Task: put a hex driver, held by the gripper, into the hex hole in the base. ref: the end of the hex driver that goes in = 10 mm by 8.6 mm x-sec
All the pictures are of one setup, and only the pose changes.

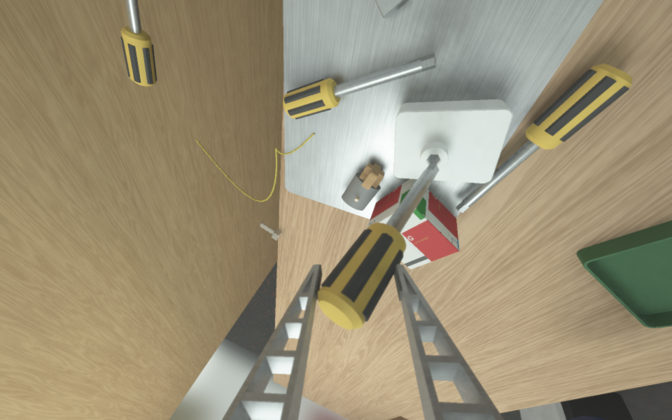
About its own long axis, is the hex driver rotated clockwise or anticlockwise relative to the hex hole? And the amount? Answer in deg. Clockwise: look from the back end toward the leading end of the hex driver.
0.0 deg

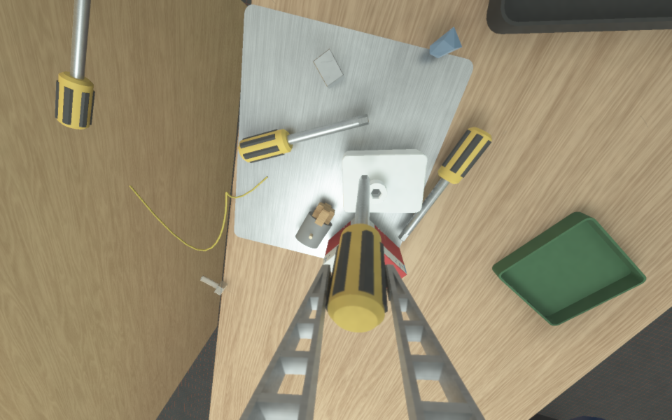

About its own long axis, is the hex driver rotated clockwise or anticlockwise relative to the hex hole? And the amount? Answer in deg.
0.9 deg anticlockwise

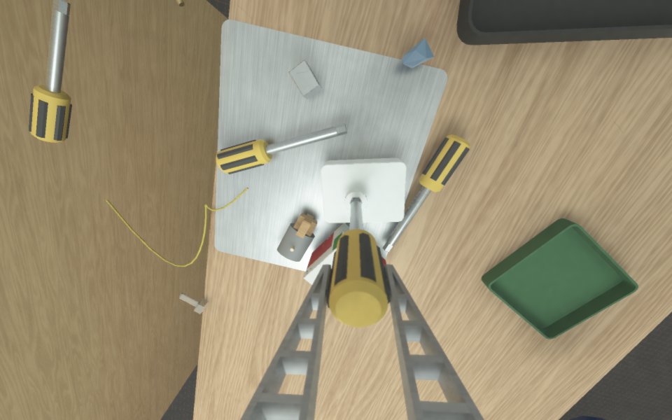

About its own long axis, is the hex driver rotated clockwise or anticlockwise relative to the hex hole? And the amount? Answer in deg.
0.0 deg

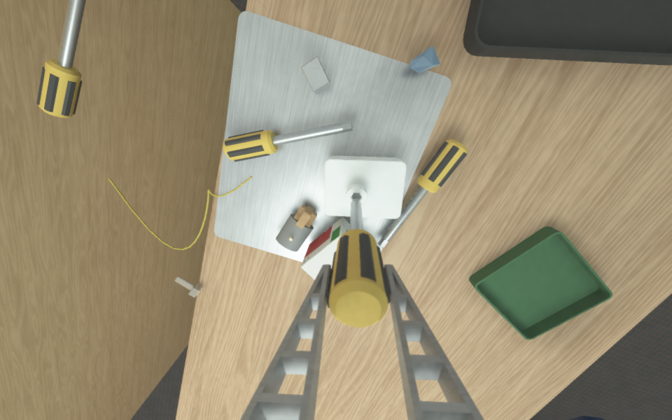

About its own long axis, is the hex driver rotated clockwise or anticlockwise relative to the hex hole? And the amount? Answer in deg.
4.2 deg anticlockwise

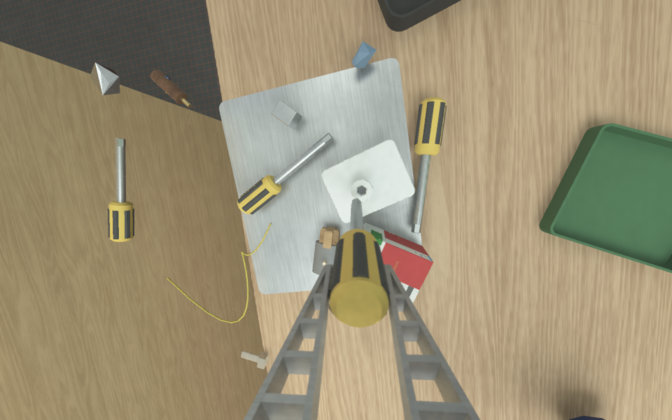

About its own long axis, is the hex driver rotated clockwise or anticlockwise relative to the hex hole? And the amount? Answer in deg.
6.3 deg clockwise

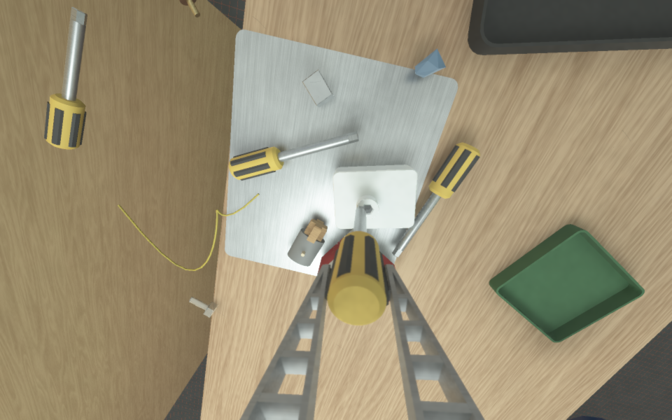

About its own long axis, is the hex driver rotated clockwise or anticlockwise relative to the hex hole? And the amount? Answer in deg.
10.8 deg clockwise

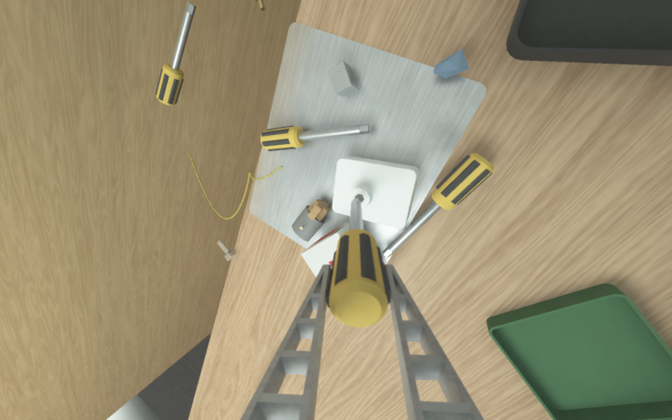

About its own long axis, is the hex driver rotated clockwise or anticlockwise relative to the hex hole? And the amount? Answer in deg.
8.2 deg anticlockwise

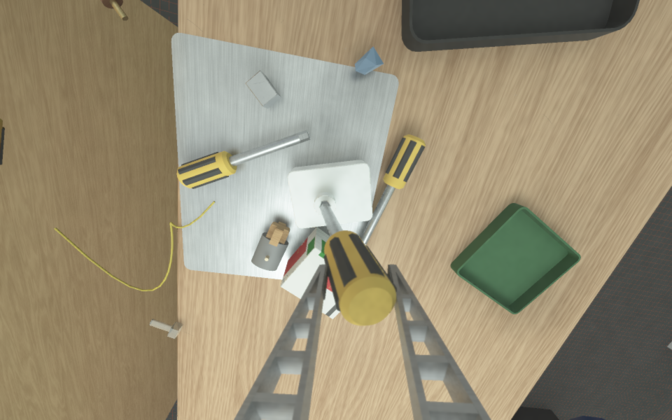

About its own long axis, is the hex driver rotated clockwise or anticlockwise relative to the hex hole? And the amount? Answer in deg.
4.7 deg clockwise
